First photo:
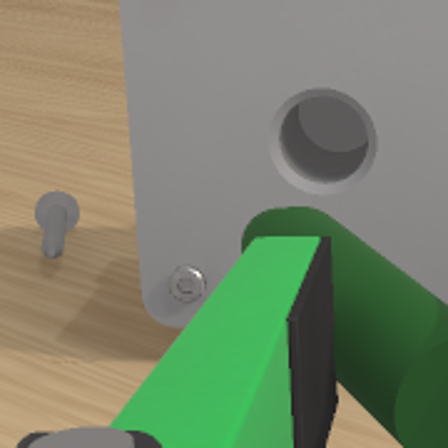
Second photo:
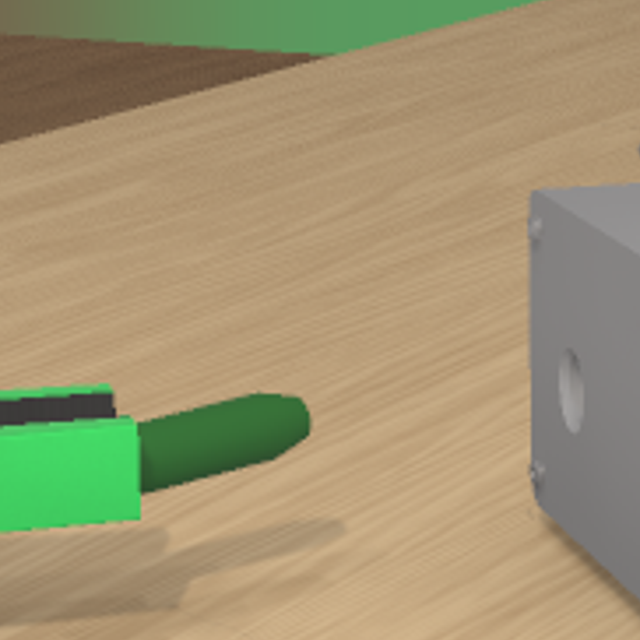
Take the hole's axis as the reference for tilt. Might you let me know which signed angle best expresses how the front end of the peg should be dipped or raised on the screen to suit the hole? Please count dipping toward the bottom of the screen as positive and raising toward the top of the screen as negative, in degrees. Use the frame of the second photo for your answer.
+8°
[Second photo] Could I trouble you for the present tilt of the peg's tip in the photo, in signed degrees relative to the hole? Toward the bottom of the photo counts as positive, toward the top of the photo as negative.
-8°
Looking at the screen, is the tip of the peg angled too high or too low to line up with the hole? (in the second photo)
Too high
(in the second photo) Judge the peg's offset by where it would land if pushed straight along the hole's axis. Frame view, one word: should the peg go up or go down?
up
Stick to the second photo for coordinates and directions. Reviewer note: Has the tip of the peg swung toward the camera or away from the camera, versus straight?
The tip has swung 24° away from the camera.
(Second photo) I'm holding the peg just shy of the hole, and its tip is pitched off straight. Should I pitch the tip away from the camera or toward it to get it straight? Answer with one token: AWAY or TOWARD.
TOWARD
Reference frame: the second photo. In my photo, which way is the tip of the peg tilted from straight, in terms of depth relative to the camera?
Away from the camera
